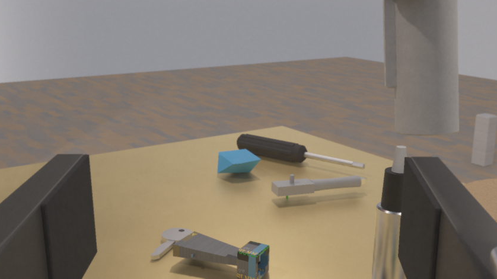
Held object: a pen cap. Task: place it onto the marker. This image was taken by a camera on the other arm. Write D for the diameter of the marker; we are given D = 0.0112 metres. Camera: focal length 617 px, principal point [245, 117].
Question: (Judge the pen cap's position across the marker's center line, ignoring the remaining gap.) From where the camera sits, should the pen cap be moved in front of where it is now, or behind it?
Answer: behind
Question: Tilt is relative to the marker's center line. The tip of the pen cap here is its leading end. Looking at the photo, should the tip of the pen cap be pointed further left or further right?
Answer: It should be pointed further left.
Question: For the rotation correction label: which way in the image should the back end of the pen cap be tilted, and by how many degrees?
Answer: Right, 5.5°
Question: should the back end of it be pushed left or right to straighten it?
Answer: right
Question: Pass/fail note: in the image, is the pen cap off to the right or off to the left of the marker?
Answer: Off to the right
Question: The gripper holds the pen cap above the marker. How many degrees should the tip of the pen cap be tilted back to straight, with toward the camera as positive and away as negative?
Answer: -6.2°
